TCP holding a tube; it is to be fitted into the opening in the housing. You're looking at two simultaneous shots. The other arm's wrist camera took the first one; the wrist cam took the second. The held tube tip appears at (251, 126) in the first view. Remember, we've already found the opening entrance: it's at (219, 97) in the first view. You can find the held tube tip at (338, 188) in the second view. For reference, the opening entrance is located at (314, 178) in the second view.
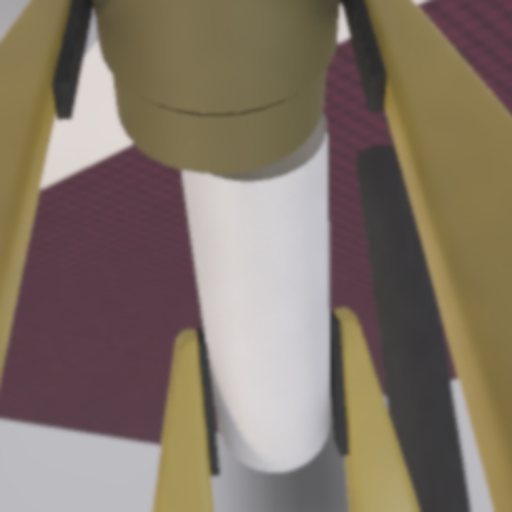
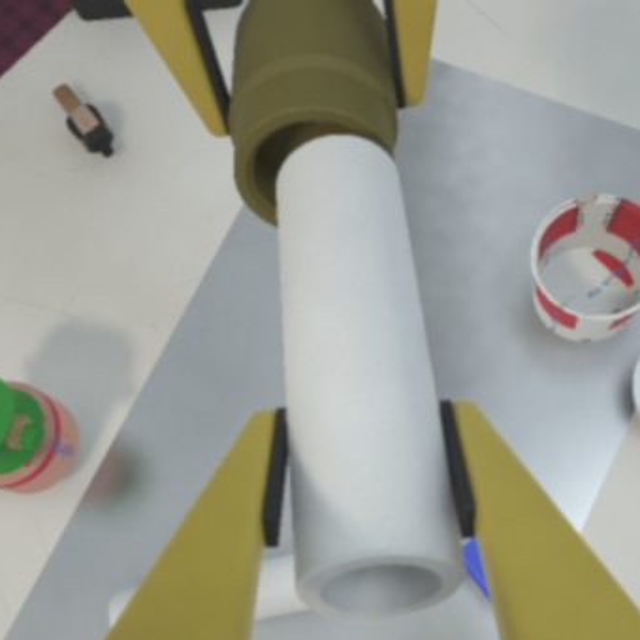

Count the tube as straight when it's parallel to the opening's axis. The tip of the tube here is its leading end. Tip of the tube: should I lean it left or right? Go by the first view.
Right.
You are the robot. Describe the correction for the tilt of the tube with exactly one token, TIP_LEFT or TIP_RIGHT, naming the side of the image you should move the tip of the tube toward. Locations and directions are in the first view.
TIP_RIGHT
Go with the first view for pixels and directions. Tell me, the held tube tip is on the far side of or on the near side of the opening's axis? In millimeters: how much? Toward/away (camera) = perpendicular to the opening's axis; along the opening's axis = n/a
Near side, 1 mm
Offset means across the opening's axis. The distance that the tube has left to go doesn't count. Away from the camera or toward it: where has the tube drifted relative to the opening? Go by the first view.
Toward it
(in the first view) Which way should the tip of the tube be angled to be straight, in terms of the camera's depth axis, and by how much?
Toward the camera, 2°
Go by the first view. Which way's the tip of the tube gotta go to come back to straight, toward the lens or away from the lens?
Toward
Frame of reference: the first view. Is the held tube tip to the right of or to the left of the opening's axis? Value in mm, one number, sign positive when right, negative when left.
5
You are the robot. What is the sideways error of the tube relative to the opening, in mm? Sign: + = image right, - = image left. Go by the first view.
+5 mm
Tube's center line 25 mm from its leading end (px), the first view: (258, 224)
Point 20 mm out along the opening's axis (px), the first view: (221, 177)
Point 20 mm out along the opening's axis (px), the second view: (315, 245)
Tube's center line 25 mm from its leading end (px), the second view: (347, 273)
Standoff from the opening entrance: 6 mm
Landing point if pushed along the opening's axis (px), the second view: (337, 169)
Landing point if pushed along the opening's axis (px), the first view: (251, 102)
